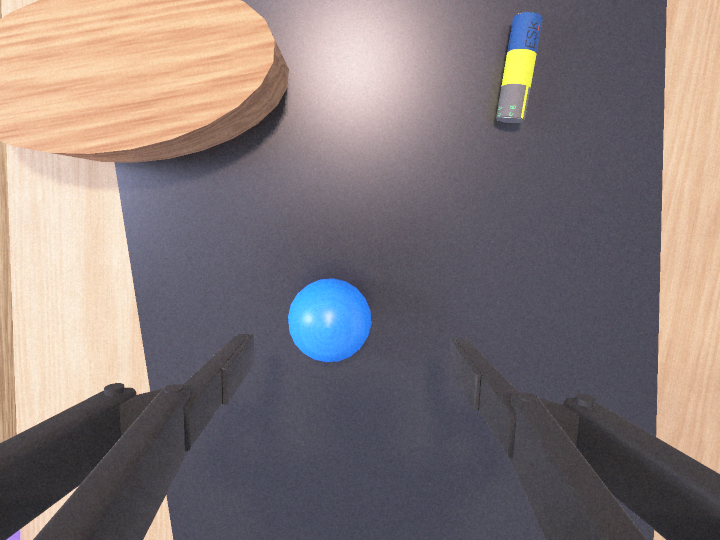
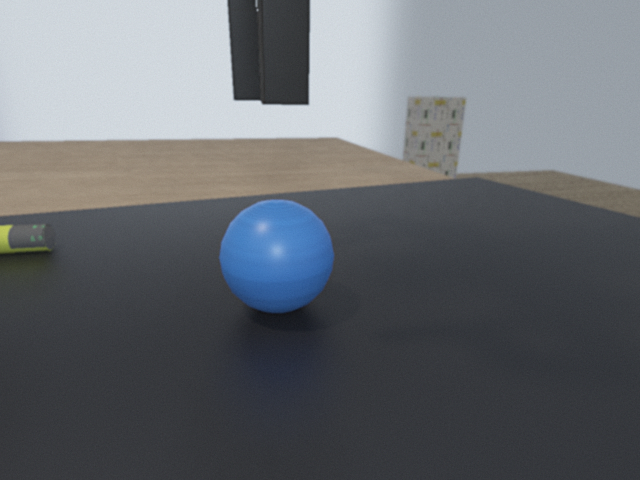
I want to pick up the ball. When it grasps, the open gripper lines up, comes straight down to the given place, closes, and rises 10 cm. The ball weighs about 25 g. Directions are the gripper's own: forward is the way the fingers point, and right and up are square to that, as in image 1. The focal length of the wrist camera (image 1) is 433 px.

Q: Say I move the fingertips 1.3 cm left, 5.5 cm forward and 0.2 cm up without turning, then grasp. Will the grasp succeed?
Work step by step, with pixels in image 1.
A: Open fingertips: [254, 309] and [403, 313]
Their height above the table: 2.2 cm
Way in: clear.
The fingers overlap it by 2.1 cm from their tips.
Width at the pads: 4.2 cm
Once gripped, the pads press on it about 10° from head-on.
Weight: about 25 g
Center of mass: [329, 319], 0.5 cm horizontally from the middle of where it's gripped
The pads can hold that.
Answer: Yes.
